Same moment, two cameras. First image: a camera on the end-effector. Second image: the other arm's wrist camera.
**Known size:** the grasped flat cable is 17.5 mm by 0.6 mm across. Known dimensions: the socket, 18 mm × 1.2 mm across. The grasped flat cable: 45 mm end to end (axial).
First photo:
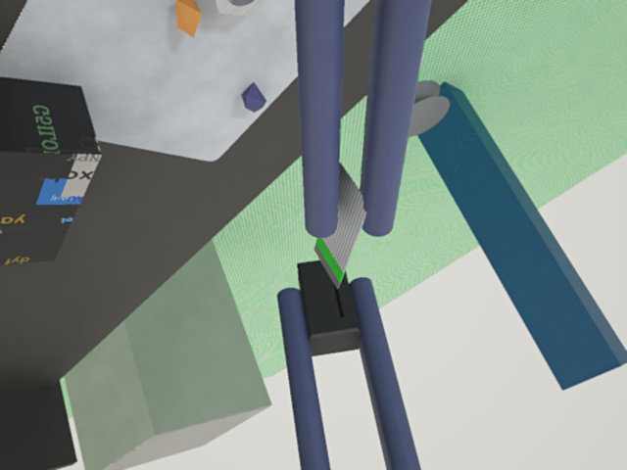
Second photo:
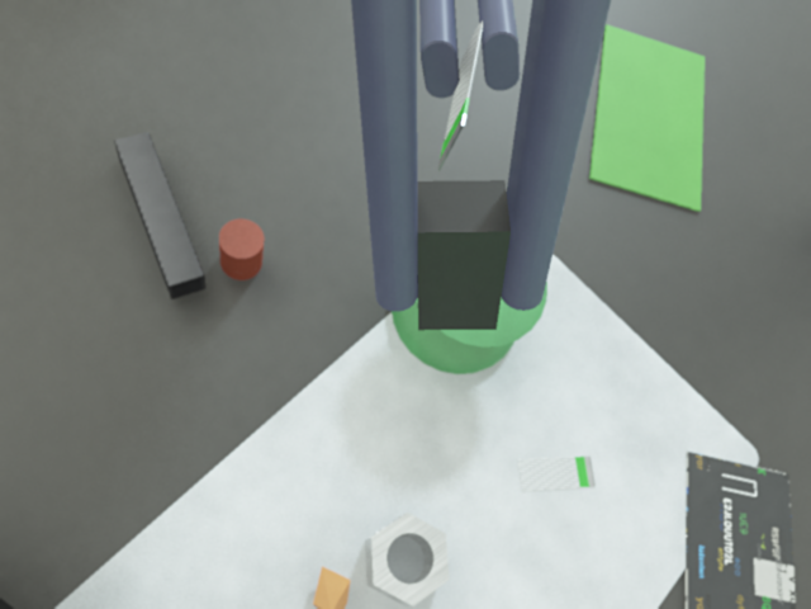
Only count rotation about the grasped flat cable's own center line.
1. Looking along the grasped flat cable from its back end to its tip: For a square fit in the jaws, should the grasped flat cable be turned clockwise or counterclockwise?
clockwise
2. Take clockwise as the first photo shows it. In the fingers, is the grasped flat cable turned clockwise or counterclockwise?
counterclockwise
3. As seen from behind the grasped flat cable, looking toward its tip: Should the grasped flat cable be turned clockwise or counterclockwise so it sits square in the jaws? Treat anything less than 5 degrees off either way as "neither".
clockwise
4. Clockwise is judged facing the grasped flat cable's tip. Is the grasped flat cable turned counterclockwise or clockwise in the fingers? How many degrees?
clockwise, 26.8 degrees
